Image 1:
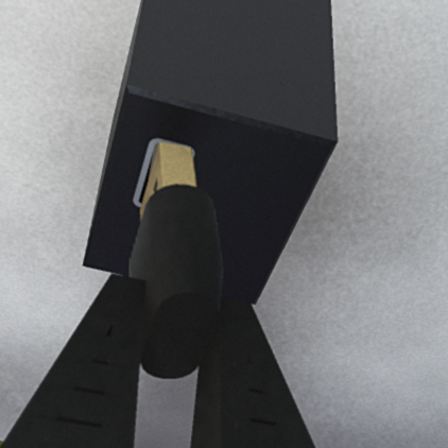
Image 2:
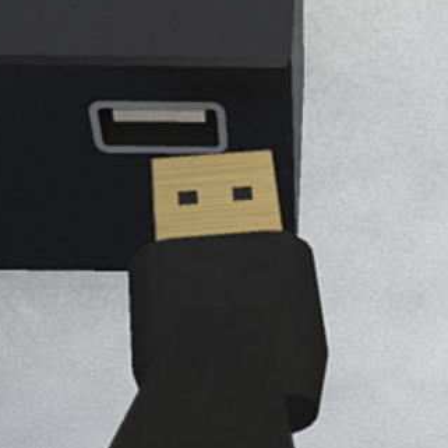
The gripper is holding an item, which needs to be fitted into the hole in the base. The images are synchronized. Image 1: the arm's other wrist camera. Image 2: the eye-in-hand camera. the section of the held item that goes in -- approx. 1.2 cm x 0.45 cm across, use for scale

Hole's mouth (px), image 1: (163, 177)
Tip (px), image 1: (165, 179)
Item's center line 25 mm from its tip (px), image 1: (176, 308)
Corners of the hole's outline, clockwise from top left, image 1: (155, 142), (189, 150), (169, 210), (137, 202)
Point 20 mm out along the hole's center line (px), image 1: (148, 279)
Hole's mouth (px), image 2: (159, 127)
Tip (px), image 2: (212, 168)
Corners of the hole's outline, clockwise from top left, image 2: (96, 107), (216, 108), (220, 147), (103, 145)
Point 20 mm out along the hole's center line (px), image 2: (136, 261)
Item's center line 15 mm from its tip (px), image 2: (223, 286)
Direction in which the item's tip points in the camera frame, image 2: [-0.13, -0.83, 0.55]
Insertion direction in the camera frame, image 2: [0.01, -0.76, 0.65]
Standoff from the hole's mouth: 7 mm
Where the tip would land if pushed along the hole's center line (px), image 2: (217, 125)
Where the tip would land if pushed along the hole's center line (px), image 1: (170, 146)

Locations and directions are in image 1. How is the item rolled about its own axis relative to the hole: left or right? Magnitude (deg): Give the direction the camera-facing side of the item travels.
Right, 1°

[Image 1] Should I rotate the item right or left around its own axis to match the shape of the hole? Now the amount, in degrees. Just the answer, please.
Left, 1°

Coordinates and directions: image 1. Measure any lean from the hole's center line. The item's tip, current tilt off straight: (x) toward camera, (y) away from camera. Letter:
y

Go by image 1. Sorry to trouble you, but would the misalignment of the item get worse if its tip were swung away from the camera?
Yes

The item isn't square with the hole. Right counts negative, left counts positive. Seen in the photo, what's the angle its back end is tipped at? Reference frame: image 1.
-8°

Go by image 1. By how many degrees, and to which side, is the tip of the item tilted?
8° to the left

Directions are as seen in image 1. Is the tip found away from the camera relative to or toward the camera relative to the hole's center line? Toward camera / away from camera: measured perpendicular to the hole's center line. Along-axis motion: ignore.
Toward

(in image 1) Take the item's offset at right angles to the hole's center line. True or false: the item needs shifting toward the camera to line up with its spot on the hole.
False

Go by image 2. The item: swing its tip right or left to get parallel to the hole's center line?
Right

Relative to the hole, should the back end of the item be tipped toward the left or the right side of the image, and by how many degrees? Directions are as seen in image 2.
Toward the left side, 9 degrees
